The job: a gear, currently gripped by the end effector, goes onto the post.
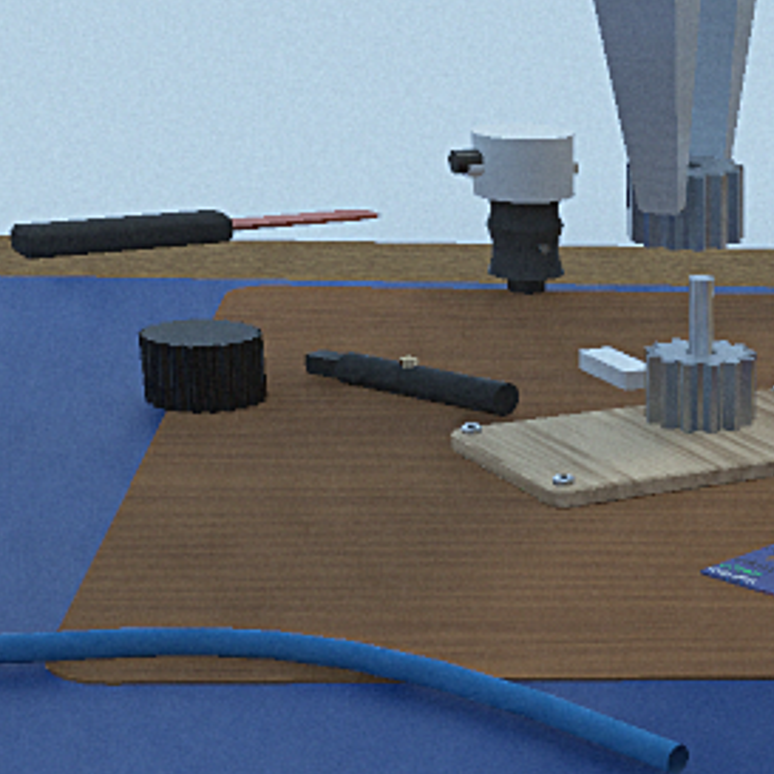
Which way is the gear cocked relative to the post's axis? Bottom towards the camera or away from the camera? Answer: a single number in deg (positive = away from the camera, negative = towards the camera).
2
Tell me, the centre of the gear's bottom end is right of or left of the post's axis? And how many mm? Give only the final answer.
Left, 5 mm
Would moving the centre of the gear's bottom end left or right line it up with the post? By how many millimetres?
Right, 5 mm
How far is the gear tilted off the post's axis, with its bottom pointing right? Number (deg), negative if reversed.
1
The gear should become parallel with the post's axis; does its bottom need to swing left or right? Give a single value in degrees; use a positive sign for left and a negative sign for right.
1
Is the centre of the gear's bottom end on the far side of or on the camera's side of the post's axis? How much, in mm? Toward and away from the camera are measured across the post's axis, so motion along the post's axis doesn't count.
Can't tell exactly from this view: somewhere between 18 mm to the camera's side and 1 mm to the camera's side. I'd look again from closer, or from another side.
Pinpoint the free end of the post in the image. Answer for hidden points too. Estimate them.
(701, 277)
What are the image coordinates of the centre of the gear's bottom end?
(685, 238)
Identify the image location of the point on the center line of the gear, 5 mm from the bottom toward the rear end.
(685, 220)
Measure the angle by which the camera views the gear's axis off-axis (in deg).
77 degrees
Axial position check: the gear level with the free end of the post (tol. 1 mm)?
No
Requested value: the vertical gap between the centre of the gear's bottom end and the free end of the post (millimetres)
12 mm
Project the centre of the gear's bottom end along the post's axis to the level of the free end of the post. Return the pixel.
(685, 281)
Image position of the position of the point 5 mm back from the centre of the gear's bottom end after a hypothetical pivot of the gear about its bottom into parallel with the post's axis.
(686, 219)
